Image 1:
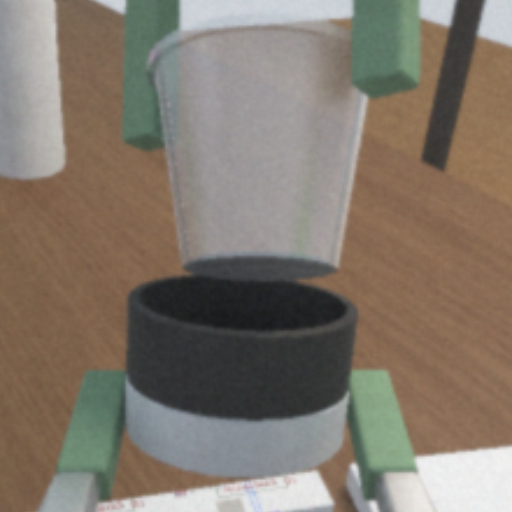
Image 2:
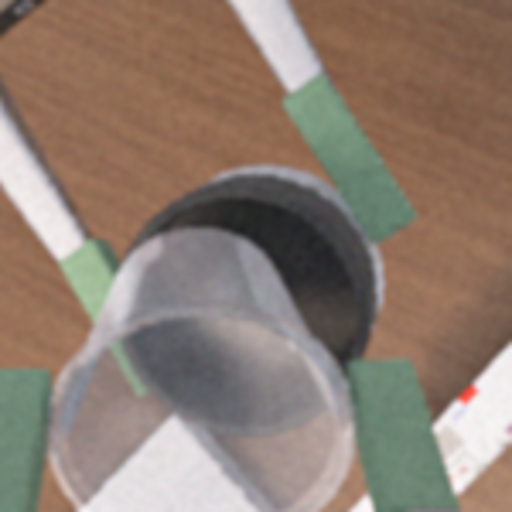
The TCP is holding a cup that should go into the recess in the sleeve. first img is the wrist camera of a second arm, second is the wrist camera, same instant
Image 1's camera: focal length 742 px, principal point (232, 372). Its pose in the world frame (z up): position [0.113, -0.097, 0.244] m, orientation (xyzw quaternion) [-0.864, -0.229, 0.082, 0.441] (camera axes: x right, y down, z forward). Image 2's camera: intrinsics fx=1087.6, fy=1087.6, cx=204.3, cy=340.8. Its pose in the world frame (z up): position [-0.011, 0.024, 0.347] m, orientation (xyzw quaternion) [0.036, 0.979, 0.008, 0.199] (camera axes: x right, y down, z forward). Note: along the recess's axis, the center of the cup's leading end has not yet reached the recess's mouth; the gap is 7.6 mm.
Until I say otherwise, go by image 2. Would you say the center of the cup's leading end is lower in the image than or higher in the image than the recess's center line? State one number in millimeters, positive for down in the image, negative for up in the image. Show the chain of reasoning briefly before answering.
Leading end at (197, 305), recess at (238, 315)
Gap along the axis ≈ 7.6 mm
Pushed straight in, it lands at (207, 295)
Its miss has a component of 18.4 px up in the image
Scale that way ≈ 5.45 px/mm
Offset = 18.4 / 5.45 = 3.4 mm
=> -3.4

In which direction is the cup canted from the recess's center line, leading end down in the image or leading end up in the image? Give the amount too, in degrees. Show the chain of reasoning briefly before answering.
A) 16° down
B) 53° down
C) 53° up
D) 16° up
Leading end at (197, 305)
30 mm back along its center line: (200, 407)
If it were straight, that would be at (147, 354)
The difference has a component of 53.6 px down in the image
At about 6.47 px/mm, that's 53.6 / 6.47 = 8.3 mm
Its tail end leans asin(8.3 / 30) = 16° that way, so its leading end points up in the image
=> D

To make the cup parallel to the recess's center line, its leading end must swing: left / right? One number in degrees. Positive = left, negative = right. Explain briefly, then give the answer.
Leading end at (197, 305)
30 mm back along its center line: (200, 407)
If it were straight, that would be at (147, 354)
The difference has a component of 48.8 px right
At about 6.59 px/mm, that's 48.8 / 6.59 = 7.4 mm
Its tail end leans asin(7.4 / 30) = 14° that way, so its leading end points left
=> -14
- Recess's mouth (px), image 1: (242, 299)
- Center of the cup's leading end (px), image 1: (259, 269)
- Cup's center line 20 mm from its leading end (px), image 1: (261, 165)
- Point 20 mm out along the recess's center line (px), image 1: (249, 198)
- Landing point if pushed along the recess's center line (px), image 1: (256, 308)
